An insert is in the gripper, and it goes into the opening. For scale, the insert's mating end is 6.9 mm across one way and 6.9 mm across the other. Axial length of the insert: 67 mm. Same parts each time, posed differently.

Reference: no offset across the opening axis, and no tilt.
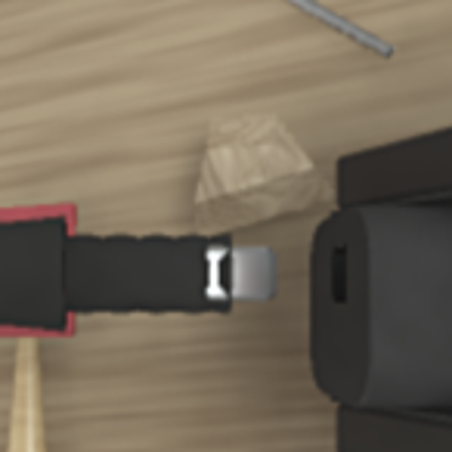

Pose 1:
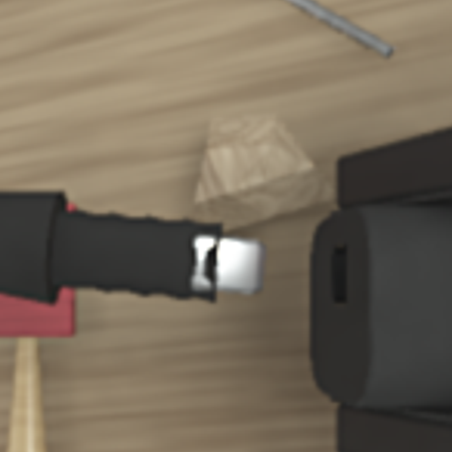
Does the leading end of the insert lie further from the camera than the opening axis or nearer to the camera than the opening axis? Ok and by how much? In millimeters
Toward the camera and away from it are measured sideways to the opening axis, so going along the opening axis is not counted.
1.7 mm nearer
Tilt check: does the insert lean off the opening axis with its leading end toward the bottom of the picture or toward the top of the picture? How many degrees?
5° down
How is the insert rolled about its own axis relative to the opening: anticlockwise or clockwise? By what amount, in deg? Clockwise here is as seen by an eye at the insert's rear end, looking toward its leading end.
5° clockwise
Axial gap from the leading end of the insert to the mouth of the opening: 10.2 mm

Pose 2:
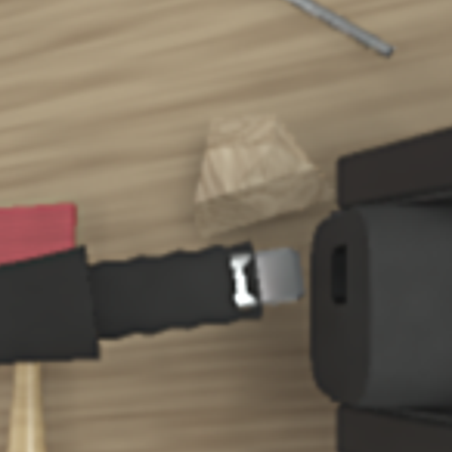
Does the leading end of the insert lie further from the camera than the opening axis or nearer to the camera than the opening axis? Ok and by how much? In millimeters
0.1 mm nearer
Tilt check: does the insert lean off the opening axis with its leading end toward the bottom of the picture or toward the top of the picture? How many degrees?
8° up
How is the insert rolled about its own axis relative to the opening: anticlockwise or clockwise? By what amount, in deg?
2° anticlockwise
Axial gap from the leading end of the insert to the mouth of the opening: 5.5 mm

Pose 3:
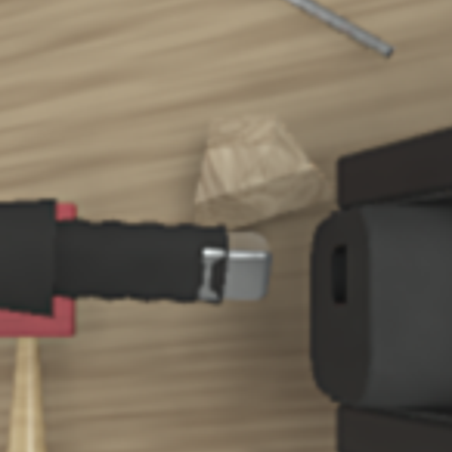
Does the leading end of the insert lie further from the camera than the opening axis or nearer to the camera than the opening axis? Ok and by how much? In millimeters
1.7 mm nearer
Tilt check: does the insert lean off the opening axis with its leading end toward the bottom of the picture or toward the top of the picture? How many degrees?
2° down
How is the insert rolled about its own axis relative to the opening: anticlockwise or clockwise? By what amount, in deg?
27° clockwise
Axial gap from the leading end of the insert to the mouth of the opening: 9.9 mm

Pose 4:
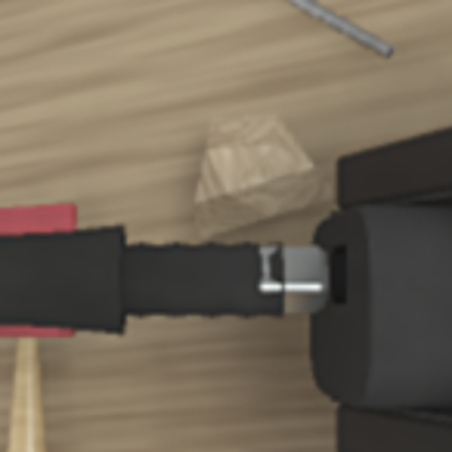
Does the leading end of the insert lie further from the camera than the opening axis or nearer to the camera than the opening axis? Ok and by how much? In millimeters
2.2 mm further
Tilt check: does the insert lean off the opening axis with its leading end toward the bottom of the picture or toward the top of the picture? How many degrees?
0°
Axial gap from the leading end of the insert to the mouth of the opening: 1.4 mm
